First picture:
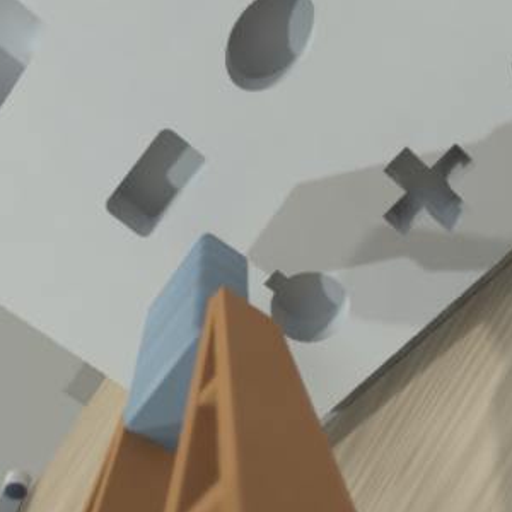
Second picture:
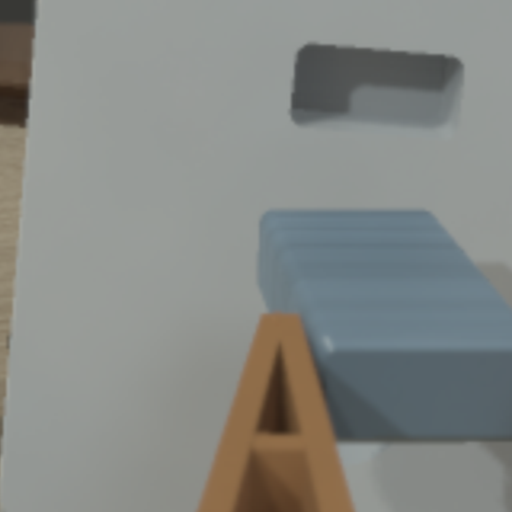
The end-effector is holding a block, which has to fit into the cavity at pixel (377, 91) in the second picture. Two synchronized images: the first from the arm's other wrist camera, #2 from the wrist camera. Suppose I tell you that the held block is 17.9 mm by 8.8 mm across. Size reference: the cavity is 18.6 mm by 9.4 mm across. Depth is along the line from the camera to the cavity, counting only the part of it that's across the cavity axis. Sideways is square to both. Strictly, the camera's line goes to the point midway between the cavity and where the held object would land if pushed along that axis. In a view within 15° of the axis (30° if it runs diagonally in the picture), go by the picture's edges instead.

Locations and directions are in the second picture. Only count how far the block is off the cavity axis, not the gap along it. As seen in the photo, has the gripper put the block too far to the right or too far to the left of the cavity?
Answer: It has put it too far to the left.
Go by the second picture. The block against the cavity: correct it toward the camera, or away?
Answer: toward the camera
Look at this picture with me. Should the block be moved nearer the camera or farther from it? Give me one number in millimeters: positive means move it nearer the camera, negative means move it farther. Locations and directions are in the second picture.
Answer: +9 mm
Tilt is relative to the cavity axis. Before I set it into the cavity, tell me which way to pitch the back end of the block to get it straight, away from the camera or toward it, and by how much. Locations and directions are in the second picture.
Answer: Toward the camera by 2.4°
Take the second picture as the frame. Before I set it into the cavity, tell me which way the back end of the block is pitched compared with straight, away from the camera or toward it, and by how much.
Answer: Away from the camera by 2.4°
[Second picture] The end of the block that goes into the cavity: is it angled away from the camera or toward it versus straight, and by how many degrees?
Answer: Toward the camera, 2.4°
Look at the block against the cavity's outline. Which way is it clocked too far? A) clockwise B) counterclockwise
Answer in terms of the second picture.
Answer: B
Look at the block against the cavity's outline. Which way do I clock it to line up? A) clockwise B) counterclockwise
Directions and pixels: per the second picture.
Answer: A
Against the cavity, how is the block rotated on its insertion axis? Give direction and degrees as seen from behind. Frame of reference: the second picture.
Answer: Anticlockwise 3.9°
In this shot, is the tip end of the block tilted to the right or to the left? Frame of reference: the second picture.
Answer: It's tilted to the left.
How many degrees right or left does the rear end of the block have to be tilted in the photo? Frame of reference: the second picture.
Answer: 2.6° left.
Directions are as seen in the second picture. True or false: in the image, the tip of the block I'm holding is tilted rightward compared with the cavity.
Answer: False
